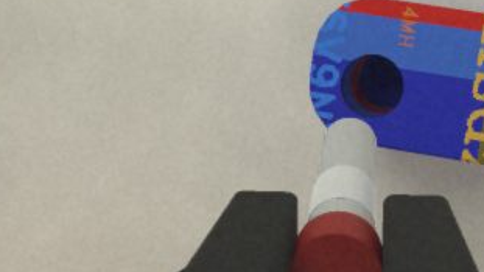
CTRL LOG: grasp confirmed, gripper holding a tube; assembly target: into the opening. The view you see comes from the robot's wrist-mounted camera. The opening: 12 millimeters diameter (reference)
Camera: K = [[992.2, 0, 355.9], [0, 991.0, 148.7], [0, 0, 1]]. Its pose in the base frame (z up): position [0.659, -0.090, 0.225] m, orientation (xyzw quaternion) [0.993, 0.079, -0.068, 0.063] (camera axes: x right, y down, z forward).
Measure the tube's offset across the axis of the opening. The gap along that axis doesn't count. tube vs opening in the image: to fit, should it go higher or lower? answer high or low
high
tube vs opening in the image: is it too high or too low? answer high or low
low
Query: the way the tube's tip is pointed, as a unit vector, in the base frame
[-0.14, 0.15, -0.98]
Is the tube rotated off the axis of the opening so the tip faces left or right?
Left
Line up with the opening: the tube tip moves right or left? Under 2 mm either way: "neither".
neither
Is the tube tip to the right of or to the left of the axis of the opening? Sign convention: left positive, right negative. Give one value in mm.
+0.5
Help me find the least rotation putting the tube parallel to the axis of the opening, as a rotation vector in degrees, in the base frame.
[-9, -8, 0]
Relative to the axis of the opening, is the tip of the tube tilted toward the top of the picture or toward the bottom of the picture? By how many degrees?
Up, 10°
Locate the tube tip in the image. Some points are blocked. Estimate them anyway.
(349, 141)
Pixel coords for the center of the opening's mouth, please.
(371, 86)
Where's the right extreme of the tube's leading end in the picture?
(373, 141)
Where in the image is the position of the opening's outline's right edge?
(403, 86)
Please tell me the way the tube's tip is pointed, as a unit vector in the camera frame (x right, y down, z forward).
[0.02, -0.29, 0.96]
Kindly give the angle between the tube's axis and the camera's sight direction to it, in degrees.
16°
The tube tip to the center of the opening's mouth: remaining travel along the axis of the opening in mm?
Unclear from nearly end-on: roughly 14 to 34 mm. A side view would settle it.
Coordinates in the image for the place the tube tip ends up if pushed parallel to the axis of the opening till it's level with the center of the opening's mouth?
(369, 128)
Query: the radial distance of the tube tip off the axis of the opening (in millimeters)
8.0 mm
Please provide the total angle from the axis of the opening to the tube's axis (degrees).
12°
